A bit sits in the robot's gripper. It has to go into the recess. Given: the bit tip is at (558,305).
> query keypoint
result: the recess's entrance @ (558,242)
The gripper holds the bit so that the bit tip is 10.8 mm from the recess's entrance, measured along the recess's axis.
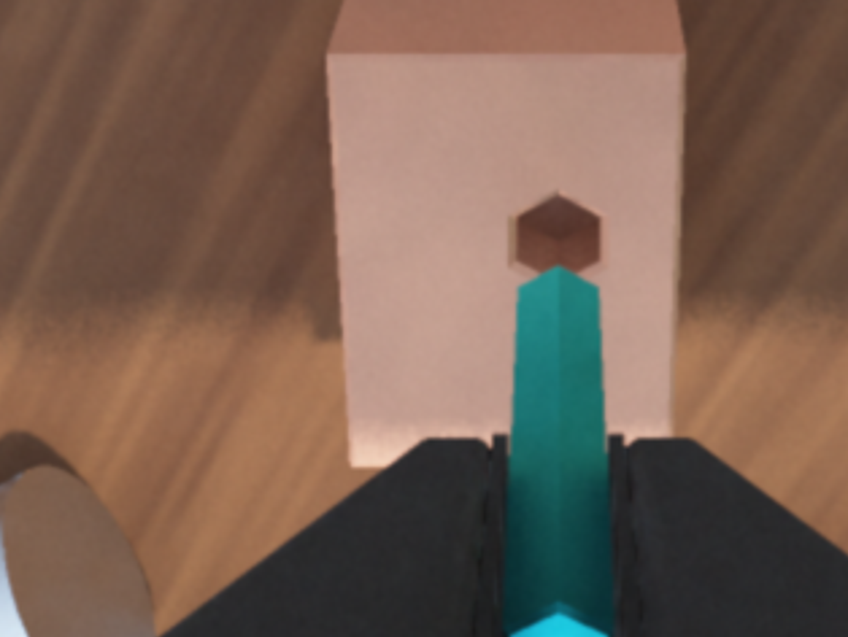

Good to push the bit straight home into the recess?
Yes. It's lined up and straight, so push it straight in.
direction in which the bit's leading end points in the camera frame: [0.00, -0.45, 0.89]
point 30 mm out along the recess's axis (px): (558,442)
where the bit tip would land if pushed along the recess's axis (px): (558,242)
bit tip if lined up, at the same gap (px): (558,305)
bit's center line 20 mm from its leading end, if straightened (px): (558,449)
